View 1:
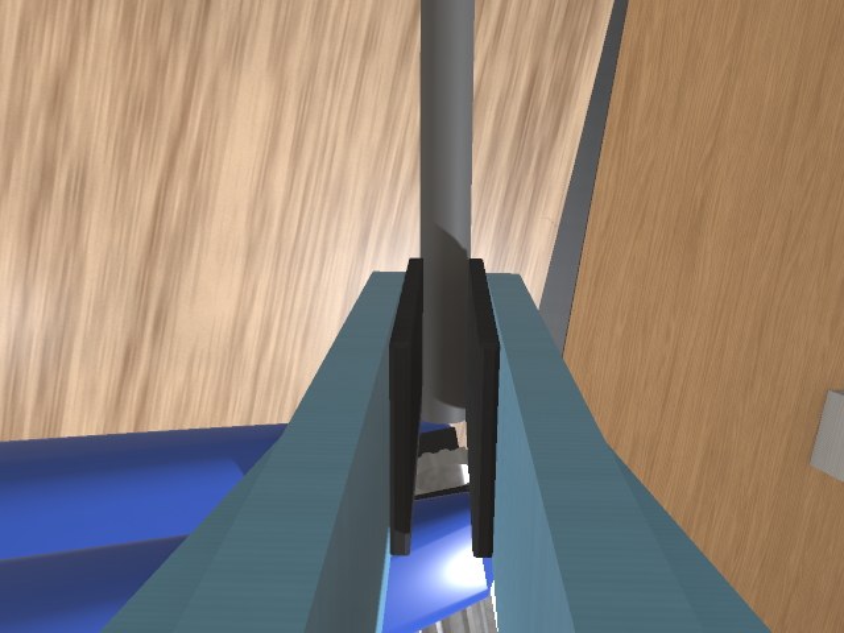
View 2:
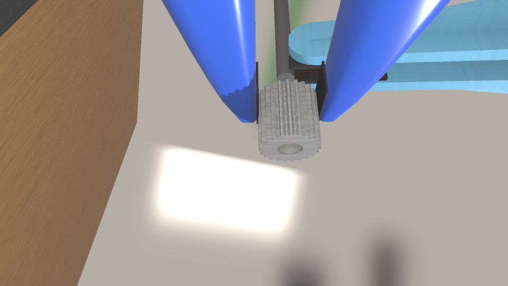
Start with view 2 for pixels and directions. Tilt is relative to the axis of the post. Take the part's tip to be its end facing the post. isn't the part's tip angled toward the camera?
yes
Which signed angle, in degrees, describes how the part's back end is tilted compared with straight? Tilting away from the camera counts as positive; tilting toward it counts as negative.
+10°
